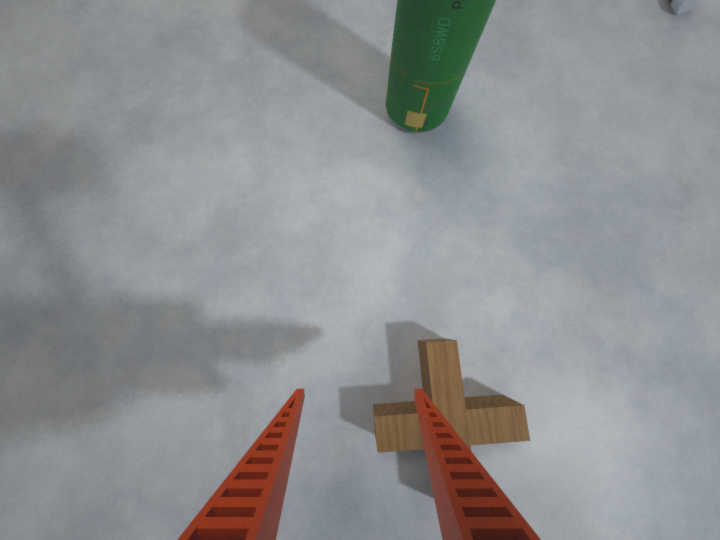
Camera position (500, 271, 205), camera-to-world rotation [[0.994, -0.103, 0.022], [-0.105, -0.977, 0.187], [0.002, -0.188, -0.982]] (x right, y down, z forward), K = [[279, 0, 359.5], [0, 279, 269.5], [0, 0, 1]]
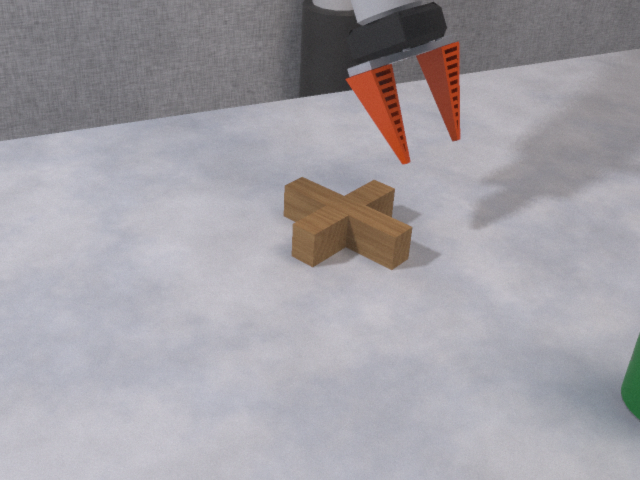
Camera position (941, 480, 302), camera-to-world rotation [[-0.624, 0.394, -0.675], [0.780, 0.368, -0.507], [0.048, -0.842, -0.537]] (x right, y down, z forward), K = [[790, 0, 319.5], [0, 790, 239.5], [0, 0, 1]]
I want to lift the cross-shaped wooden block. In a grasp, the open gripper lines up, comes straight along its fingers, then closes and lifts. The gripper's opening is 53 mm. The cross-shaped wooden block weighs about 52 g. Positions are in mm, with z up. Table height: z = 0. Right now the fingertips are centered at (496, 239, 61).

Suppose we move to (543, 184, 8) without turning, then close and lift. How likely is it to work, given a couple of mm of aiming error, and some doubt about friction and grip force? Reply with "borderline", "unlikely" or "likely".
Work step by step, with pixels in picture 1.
Open fingertips: (399, 454) and (482, 454)
Their height above the table: 8 mm
Way in: clear.
The fingers overlap it by 22 mm from their tips.
Width at the pads: 19 mm
Once gripped, the pads press on it head-on.
Weight: about 52 g
Center of mass: (445, 421)
The pads can hold that.
Answer: likely

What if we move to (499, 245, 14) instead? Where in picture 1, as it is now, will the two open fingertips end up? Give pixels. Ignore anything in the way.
(322, 363) and (403, 363)
